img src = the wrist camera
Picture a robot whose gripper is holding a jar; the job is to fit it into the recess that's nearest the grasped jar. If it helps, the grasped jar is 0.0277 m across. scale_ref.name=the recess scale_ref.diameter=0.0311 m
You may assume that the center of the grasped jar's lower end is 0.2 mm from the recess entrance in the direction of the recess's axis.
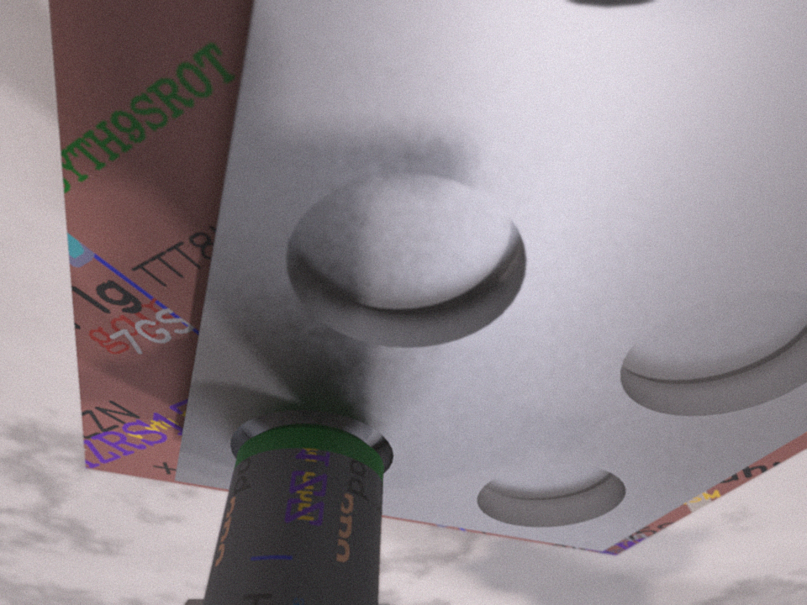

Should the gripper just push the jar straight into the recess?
Yes. It's lined up and straight, so push it straight in.

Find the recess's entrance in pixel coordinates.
(312, 454)

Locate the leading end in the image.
(312, 456)

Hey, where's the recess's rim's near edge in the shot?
(318, 411)

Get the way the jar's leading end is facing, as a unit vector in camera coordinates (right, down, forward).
[0.02, -0.73, 0.68]

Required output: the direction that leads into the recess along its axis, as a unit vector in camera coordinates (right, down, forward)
[0.02, -0.73, 0.68]

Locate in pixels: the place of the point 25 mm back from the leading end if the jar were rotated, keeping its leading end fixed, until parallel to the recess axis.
(293, 595)

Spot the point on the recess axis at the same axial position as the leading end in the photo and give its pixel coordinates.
(312, 455)
